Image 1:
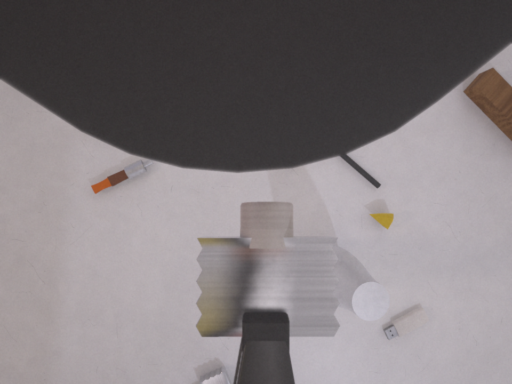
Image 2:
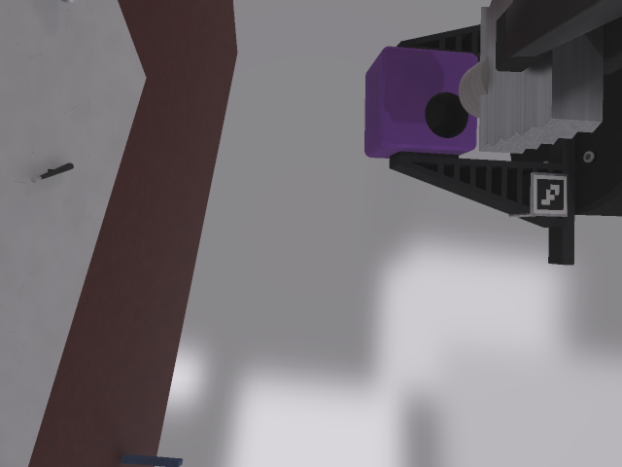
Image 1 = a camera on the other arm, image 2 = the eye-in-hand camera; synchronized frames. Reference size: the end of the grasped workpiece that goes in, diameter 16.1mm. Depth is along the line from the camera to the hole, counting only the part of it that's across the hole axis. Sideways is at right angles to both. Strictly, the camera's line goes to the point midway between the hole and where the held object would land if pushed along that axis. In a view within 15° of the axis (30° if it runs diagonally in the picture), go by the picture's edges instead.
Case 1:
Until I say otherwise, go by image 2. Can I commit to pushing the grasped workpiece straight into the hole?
Yes. It's lined up and straight, so push it straight in.
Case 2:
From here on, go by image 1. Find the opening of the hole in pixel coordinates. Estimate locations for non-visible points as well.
[266, 129]
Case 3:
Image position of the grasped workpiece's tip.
[266, 203]
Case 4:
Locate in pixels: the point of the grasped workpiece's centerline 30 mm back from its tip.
[267, 304]
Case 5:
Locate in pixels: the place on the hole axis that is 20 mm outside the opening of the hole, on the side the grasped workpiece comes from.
[267, 193]
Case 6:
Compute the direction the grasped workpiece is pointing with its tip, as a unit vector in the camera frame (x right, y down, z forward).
[0.00, -1.00, 0.09]
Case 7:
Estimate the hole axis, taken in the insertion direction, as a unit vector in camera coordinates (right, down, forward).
[0.00, -1.00, 0.09]
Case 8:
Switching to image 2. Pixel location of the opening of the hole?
[446, 115]
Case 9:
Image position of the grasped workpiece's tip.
[481, 93]
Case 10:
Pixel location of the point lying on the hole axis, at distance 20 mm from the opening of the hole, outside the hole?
[476, 96]
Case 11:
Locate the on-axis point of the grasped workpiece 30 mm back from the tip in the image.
[553, 49]
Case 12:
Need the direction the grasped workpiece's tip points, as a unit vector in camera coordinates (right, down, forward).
[-0.15, 0.00, 0.99]
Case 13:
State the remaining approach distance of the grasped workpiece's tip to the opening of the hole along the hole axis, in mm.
22.9 mm
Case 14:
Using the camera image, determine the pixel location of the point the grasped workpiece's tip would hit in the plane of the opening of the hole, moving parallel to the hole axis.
[446, 114]
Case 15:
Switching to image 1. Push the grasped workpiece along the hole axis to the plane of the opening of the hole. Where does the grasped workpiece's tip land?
[266, 129]
